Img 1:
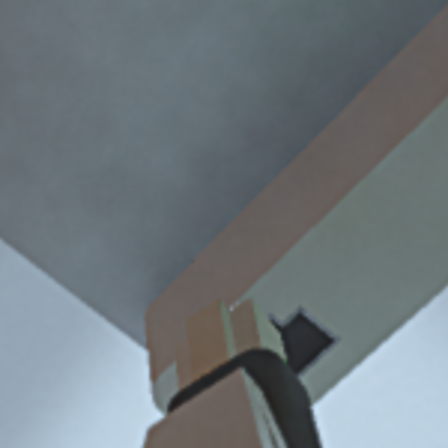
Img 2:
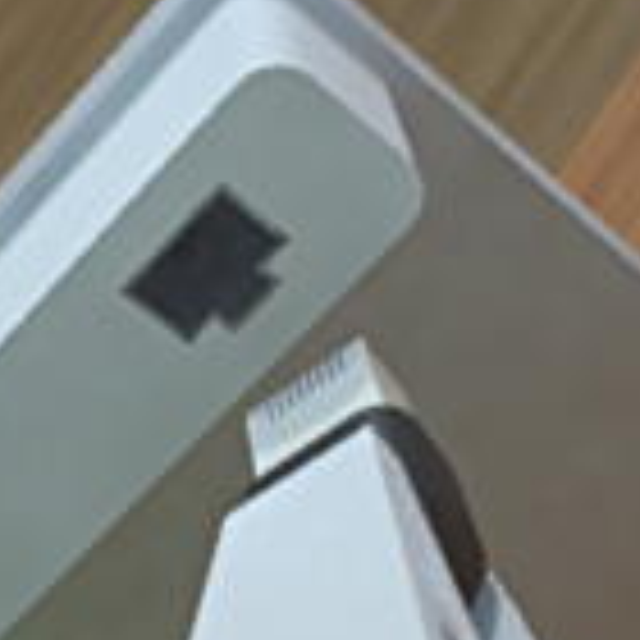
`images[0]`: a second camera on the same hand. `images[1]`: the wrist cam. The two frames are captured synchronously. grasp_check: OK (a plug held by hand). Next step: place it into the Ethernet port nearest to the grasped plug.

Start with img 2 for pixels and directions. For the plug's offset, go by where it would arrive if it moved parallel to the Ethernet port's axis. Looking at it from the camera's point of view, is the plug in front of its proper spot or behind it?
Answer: behind
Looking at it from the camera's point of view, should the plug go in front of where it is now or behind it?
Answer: front
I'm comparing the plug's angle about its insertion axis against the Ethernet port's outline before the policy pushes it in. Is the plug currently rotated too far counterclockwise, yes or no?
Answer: No.
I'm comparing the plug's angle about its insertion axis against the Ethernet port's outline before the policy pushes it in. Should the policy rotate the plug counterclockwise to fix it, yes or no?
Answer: Yes.
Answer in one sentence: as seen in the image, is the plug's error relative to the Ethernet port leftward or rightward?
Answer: Its error is rightward.
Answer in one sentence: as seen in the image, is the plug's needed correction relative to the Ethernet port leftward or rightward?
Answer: Its needed correction is leftward.
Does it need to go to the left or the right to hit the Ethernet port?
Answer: left
